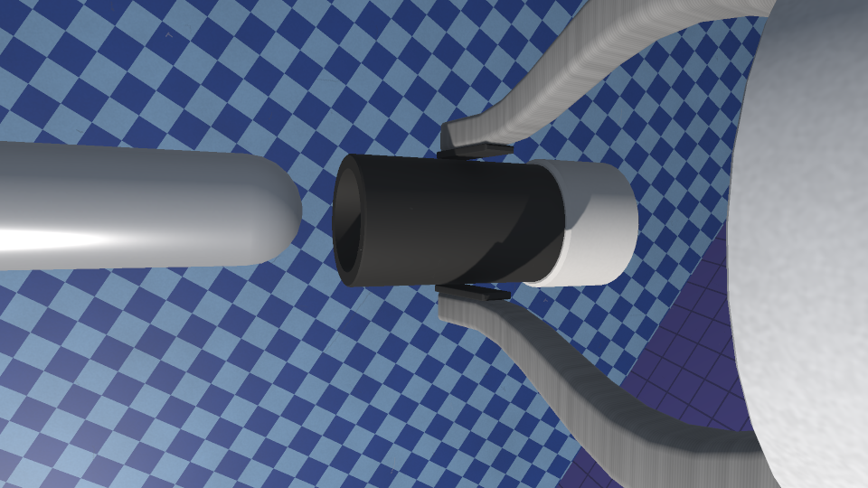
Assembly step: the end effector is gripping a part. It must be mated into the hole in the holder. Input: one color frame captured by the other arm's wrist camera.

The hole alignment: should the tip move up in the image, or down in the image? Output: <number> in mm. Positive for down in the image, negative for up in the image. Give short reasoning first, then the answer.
Tip at [300, 210], hole at [346, 220]
Gap along the axis ≈ 11.6 mm
Pushed straight in, it lands at [349, 211]
Its miss has a component of 8.9 px up in the image
Scale that way ≈ 4.2 px/mm
Offset = 8.9 / 4.2 = 2.1 mm
Answer: +2.1
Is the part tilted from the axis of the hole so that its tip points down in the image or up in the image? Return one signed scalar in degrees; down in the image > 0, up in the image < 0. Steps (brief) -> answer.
Tip at [300, 210]
50 mm back along its center line: [42, 206]
If it were straight, that would be at [43, 205]
The difference has a component of 1.1 px down in the image
At about 5.11 px/mm, that's 1.1 / 5.11 = 0.2 mm
Its rear end leans asin(0.2 / 50) = 0° that way
Answer: 0
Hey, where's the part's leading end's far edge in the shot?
[298, 210]
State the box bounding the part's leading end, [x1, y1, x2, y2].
[298, 200, 302, 221]
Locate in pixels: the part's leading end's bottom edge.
[300, 221]
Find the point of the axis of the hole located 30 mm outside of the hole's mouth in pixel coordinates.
[213, 218]
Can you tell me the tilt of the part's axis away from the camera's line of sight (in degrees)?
79°
